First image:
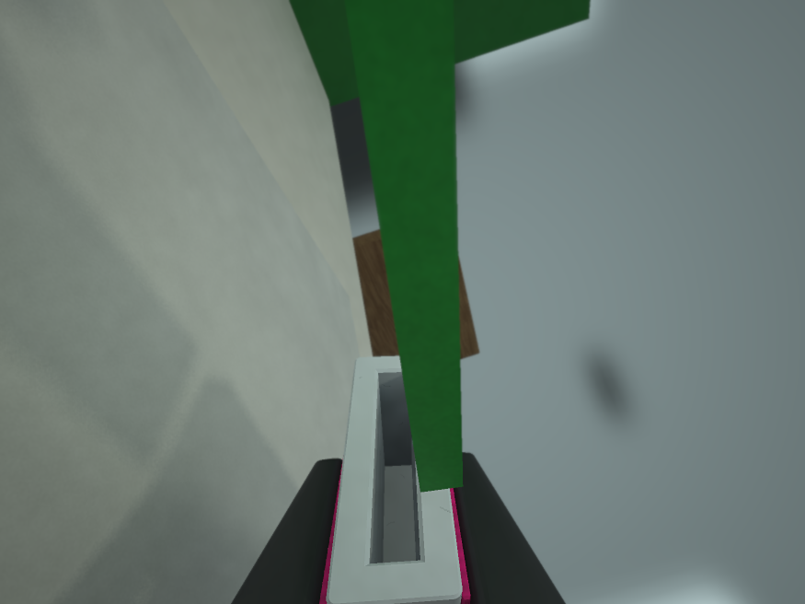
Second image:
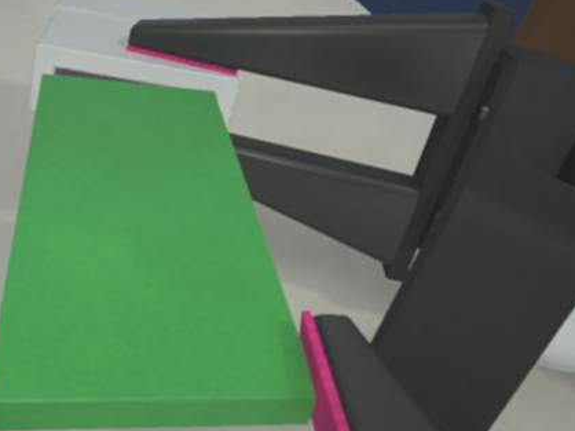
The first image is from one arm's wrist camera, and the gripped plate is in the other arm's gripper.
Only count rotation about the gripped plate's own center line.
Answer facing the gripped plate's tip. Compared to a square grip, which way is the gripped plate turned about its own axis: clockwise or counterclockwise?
counterclockwise
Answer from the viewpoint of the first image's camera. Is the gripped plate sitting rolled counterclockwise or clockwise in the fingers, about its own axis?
clockwise
